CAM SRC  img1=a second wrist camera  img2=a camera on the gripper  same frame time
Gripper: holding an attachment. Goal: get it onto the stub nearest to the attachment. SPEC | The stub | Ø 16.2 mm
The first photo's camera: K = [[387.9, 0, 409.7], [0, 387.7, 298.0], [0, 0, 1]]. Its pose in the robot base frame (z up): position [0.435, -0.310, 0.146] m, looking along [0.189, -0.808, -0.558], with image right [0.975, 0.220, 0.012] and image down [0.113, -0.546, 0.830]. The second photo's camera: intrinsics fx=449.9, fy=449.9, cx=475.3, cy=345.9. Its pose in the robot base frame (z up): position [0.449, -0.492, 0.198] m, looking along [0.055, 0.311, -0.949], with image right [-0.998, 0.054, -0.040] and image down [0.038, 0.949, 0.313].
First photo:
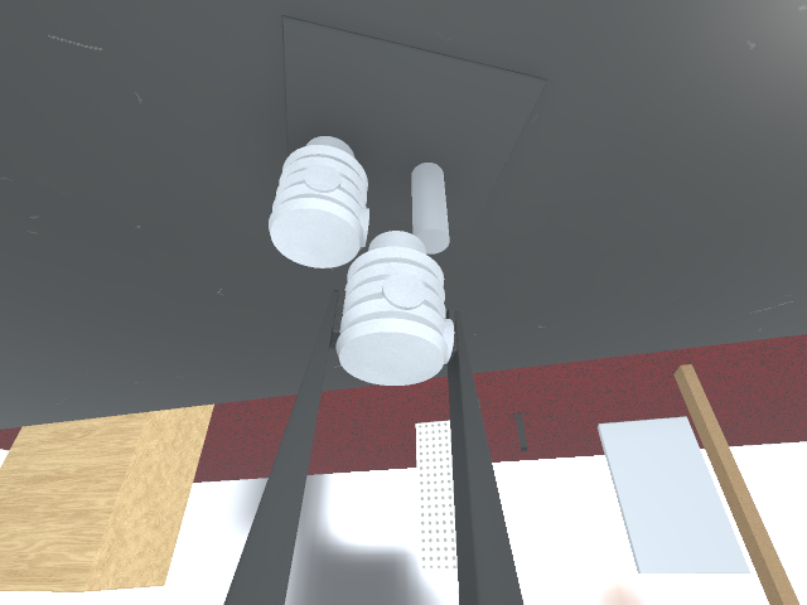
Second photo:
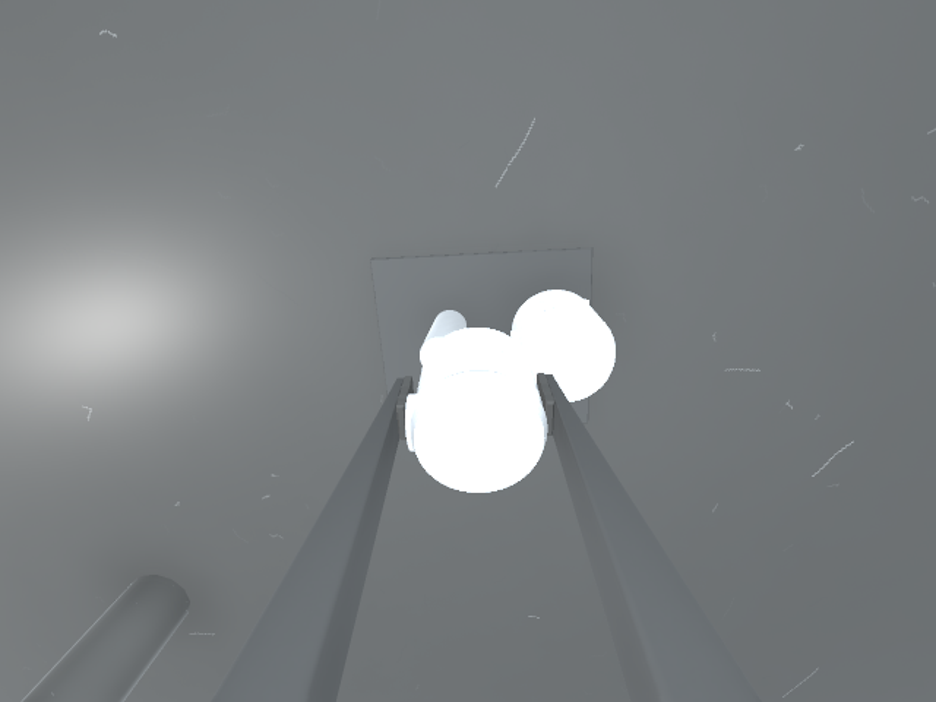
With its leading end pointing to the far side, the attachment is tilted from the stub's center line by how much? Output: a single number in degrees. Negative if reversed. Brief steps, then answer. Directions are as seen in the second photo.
If it were straight, the attachment would be seen about 20° from end-on
It's seen about 25° from end-on
Its back end leans 25 - 20 = 5° to the far side, so its leading end points to the near side
Answer: -5

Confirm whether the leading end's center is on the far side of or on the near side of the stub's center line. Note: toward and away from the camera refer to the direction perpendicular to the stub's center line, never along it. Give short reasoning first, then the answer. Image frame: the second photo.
The second photo: leading end at (476, 358), stub at (439, 356)
The first photo: leading end at (397, 252), stub at (431, 242)
Let g be the gap along the axis, d the offset away from the second photo's camera, and s the offset to the right in the second photo
s ≈ 14.1 mm
In the second photo it looks -3.8 mm out along the axis: 0.35 g + 0.93 d - 0.1 s = -3.8
In the first photo it looks 3.4 mm out along the axis: 0.74 g - 0.56 d - 0.37 s = 3.4
Solving: g = 7.5 mm, d = -5.4 mm
Answer: near side
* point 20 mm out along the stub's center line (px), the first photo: (433, 278)
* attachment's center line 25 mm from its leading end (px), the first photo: (395, 297)
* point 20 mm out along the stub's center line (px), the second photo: (433, 375)
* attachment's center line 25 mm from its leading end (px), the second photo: (477, 390)
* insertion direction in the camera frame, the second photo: [0.04, -0.31, 0.95]
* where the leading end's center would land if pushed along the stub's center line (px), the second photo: (477, 352)
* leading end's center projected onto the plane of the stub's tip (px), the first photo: (397, 239)

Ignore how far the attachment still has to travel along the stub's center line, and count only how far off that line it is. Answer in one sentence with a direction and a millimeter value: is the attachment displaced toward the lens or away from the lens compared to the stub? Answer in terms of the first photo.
It is displaced 2.5 mm toward the lens.

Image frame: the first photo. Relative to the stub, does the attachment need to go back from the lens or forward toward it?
Back from the lens, 2.5 mm.
